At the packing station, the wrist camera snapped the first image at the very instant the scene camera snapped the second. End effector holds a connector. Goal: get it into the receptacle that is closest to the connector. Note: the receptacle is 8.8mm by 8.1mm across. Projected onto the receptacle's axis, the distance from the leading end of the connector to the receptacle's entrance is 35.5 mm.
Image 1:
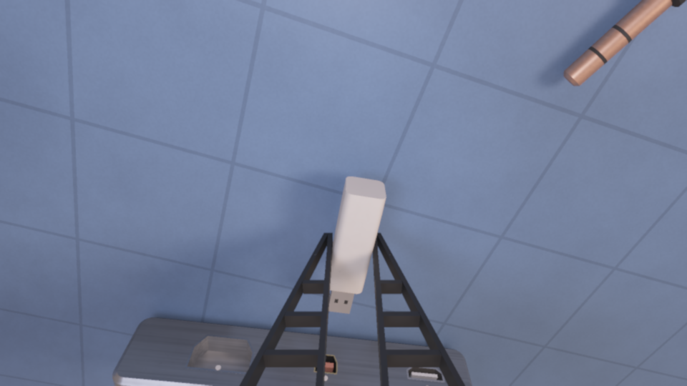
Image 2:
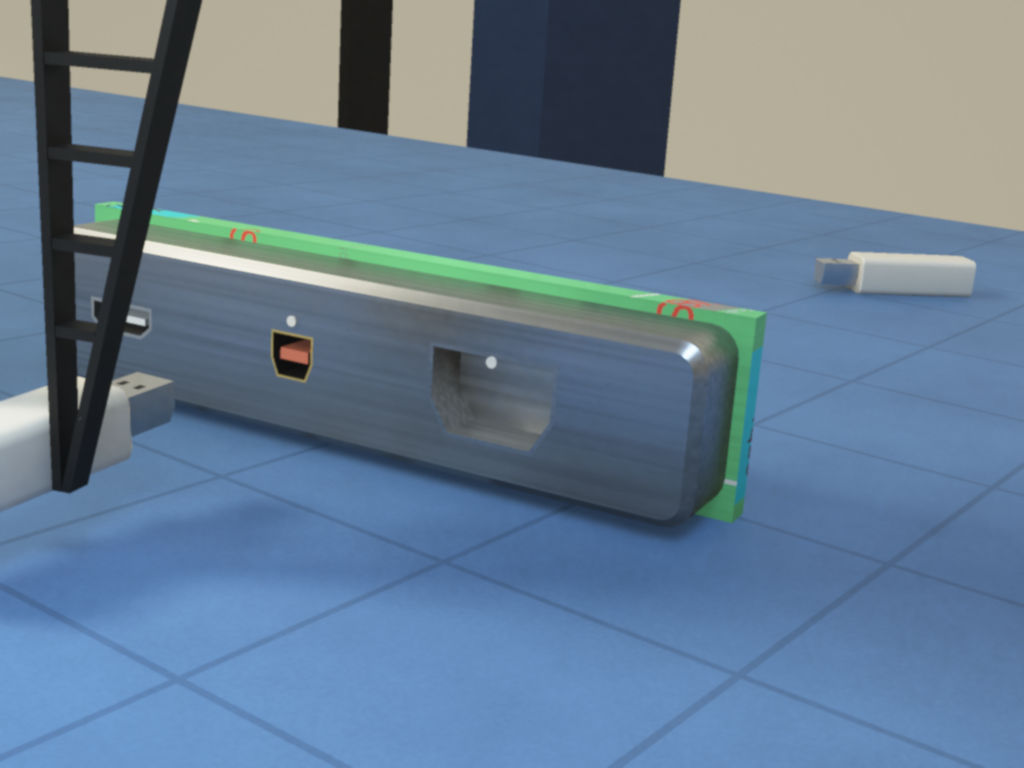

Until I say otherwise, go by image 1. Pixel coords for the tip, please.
(338, 305)

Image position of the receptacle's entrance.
(326, 363)

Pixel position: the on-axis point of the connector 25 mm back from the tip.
(350, 252)

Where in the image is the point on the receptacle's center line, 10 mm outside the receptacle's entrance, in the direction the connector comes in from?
(329, 348)

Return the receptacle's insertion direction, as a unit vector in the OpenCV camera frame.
[-0.16, 0.83, 0.54]

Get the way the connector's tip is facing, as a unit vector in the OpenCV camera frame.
[-0.18, 0.85, 0.49]

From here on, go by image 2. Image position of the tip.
(157, 397)

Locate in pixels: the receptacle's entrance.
(291, 356)

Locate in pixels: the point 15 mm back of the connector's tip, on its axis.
(88, 422)

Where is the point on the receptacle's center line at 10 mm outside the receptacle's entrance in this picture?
(257, 367)

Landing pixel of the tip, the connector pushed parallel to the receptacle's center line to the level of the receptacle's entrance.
(290, 354)

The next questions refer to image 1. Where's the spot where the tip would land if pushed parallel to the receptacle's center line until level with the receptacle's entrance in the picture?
(326, 364)

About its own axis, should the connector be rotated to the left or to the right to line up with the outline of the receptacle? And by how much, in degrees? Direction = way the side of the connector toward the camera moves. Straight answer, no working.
0.0 degrees

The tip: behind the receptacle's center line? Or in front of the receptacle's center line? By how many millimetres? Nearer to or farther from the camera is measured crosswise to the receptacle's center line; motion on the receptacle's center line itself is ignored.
0 mm

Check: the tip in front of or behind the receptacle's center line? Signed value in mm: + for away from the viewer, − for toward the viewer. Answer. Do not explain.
0

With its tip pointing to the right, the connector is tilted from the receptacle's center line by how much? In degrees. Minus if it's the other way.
-0.9

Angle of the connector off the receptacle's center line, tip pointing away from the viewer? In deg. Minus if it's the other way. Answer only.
-3.1

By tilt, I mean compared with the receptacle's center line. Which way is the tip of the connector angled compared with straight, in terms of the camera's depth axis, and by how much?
Toward the camera, 3.1°

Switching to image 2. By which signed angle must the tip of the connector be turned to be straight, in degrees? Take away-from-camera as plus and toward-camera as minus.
+2.3°
